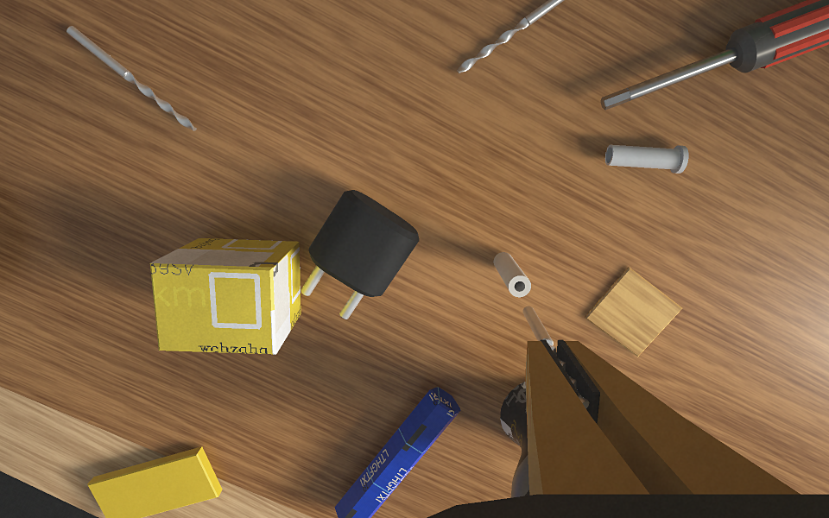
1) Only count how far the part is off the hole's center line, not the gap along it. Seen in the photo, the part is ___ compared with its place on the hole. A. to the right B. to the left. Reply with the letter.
B
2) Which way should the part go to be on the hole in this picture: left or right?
right
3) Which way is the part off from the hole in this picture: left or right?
left
